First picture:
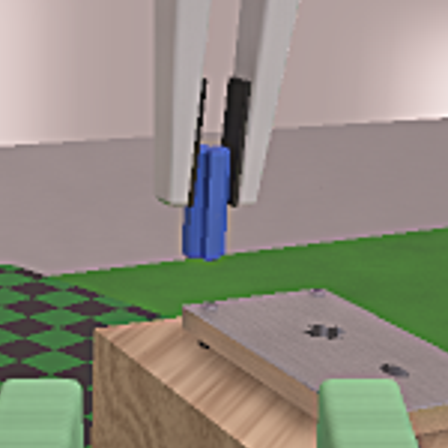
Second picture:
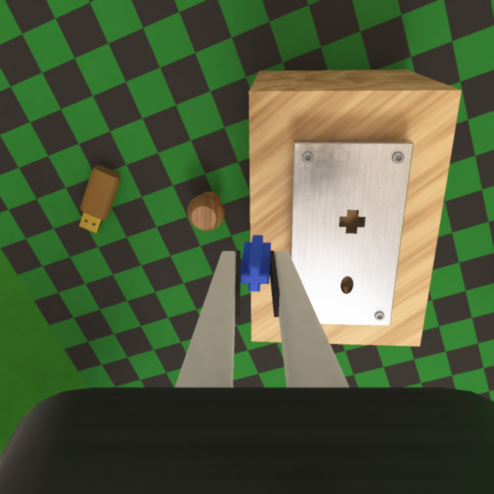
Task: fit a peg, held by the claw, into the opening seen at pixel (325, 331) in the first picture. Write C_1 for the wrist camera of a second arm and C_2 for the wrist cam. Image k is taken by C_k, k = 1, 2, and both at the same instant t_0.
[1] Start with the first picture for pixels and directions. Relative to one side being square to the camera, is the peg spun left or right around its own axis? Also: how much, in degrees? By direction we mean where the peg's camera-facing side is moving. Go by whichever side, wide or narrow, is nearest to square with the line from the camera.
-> Unclear from this view: somewhere between 23° right and 58° right. A closer look or another angle would help.

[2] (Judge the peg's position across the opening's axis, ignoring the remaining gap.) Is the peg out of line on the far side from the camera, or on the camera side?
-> On the camera side, 21 mm.

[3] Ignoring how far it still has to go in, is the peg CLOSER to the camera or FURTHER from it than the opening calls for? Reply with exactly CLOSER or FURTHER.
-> CLOSER

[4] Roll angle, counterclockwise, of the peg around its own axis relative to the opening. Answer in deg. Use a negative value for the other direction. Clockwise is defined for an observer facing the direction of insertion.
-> -1

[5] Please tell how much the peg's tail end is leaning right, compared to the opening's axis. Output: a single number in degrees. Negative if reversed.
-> 0

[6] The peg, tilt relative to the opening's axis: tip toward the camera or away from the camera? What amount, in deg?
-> 0°
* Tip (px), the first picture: x=203, y=256
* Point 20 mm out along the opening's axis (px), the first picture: x=331, y=257
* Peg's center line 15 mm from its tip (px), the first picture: x=206, y=195
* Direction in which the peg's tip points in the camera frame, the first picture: [-0.05, 0.96, 0.29]
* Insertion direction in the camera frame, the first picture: [-0.05, 0.96, 0.29]
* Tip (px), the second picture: x=257, y=246
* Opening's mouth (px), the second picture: x=352, y=221
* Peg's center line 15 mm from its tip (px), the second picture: x=255, y=264
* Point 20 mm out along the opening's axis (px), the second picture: x=358, y=241
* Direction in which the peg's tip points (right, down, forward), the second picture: [0.07, -0.42, 0.91]
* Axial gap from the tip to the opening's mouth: 24 mm
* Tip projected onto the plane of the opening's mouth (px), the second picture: x=260, y=222
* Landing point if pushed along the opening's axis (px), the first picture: x=198, y=351
